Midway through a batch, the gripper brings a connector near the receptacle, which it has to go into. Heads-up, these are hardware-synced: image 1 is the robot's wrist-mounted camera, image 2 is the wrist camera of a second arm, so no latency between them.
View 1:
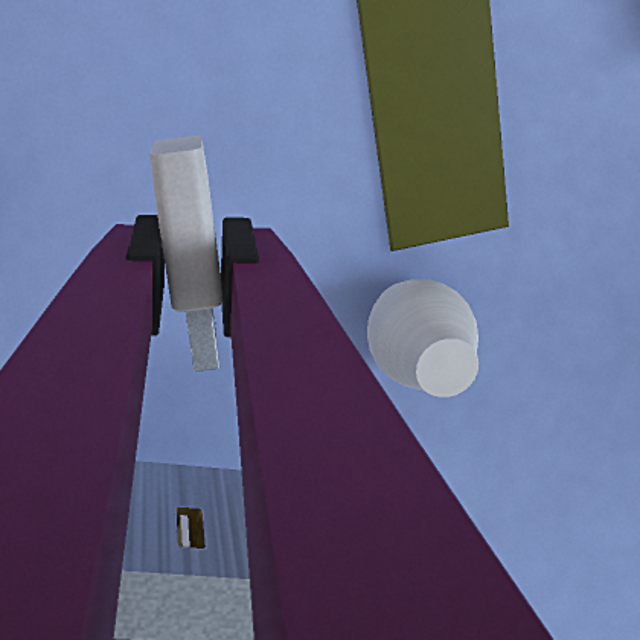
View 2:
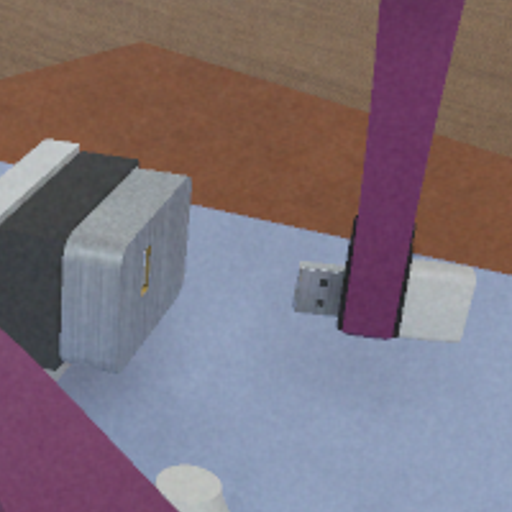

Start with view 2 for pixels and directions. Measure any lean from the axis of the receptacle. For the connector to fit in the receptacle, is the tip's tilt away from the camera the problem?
No
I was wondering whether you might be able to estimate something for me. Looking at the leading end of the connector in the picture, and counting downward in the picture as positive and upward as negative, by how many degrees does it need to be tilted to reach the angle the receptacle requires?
-4°
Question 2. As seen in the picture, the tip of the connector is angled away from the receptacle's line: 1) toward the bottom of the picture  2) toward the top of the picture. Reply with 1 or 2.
1
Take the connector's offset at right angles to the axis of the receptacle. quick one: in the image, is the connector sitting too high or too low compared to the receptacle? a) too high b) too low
a
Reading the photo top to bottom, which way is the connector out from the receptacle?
Toward the top
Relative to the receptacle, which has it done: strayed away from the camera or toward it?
away
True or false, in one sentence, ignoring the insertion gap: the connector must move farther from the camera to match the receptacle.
False, it must not move farther from the camera.
